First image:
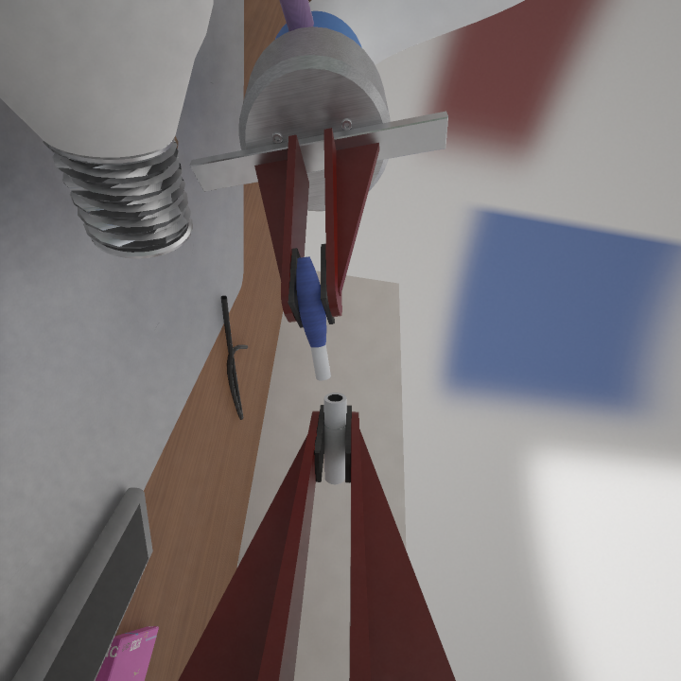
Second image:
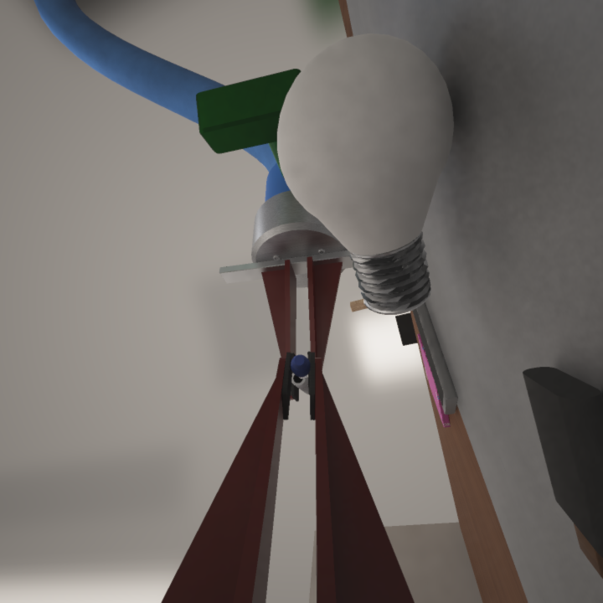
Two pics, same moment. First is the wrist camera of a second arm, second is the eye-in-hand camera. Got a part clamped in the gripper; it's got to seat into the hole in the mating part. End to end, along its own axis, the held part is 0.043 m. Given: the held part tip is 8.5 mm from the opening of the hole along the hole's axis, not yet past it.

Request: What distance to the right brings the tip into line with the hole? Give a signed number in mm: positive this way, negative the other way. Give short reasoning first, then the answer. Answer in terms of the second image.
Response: Tip at (302, 373), hole at (298, 378)
Gap along the axis ≈ 8.5 mm
Pushed straight in, it lands at (305, 376)
Its miss has a component of 7.5 px to the right
Scale that way ≈ 1.74 px/mm
Offset = 7.5 / 1.74 = 4.3 mm
Answer: -4.3
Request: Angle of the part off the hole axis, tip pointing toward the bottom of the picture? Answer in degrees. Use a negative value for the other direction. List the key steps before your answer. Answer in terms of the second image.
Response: Tip at (302, 373)
30 mm back along its center line: (300, 365)
If it were straight, that would be at (290, 360)
The difference has a component of 4.7 px toward the bottom of the picture
At about 2.21 px/mm, that's 4.7 / 2.21 = 2.1 mm
Its back end leans asin(2.1 / 30) = 4° that way, so its tip points toward the top of the picture
Answer: -4
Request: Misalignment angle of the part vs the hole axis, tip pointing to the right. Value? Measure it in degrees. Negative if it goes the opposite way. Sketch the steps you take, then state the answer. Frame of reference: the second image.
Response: Tip at (302, 373)
30 mm back along its center line: (300, 365)
If it were straight, that would be at (290, 360)
The difference has a component of 10.1 px to the right
At about 2.18 px/mm, that's 10.1 / 2.18 = 4.6 mm
Its back end leans asin(4.6 / 30) = 9° that way, so its tip points to the left
Answer: -9
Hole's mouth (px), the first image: (335, 397)
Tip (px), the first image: (323, 377)
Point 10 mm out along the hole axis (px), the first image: (335, 373)
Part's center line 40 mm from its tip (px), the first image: (305, 266)
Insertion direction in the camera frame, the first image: [-0.01, 0.94, 0.33]
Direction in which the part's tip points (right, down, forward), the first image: [0.14, 0.96, 0.25]
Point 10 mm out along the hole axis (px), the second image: (294, 374)
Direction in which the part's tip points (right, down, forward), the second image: [0.04, 0.34, 0.94]
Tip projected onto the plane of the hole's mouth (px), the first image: (323, 398)
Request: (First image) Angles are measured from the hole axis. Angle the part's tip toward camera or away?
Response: away
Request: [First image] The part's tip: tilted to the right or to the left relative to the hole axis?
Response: Right
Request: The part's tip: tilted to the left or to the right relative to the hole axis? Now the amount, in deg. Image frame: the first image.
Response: Right, 8°
